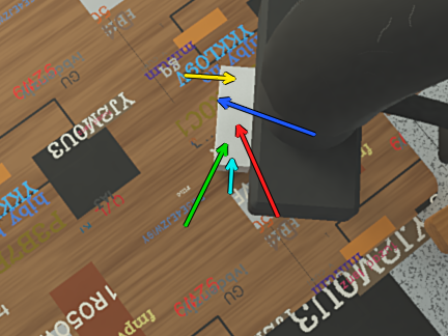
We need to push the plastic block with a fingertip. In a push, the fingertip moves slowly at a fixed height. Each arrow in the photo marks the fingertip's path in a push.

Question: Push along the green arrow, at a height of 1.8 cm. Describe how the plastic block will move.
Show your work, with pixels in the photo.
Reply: The push goes from [185, 225] to [225, 145].
In the photo, it goes mostly up.
The center of mass is at [234, 119].
The push's line passes through the center of mass.
Pushing up, through the center of mass, slides it with almost no turn.
Answer: It slides along with almost no turn.
